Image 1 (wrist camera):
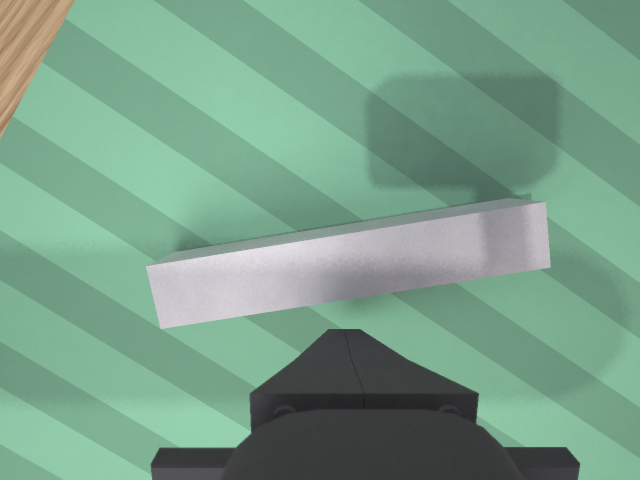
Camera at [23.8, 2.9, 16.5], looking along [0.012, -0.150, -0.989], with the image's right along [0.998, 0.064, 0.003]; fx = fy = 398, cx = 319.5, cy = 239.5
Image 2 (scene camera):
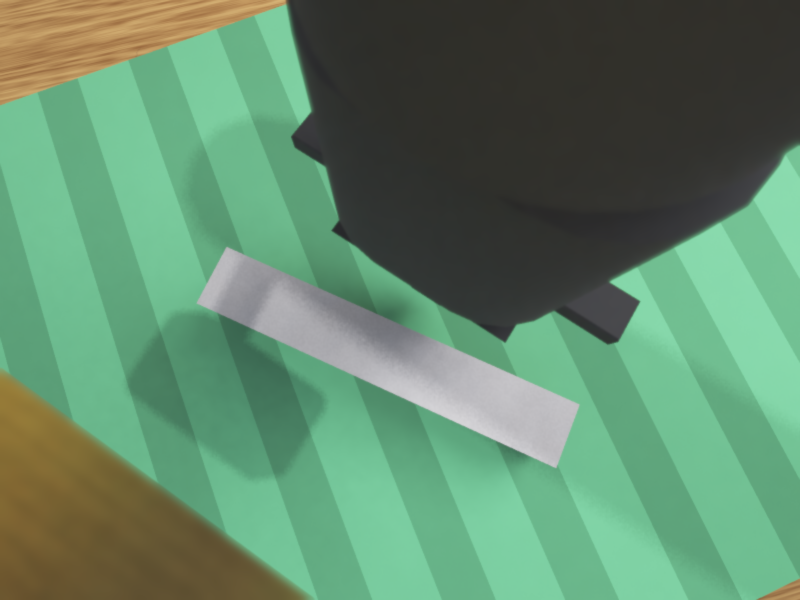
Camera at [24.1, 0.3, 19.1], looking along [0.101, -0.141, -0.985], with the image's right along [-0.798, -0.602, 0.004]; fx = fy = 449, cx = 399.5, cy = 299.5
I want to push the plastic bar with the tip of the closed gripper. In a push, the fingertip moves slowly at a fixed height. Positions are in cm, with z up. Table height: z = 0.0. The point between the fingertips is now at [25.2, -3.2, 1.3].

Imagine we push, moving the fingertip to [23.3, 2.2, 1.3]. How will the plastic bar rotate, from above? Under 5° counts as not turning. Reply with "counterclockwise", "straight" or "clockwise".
clockwise

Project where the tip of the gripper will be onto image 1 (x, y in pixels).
[303, 196]
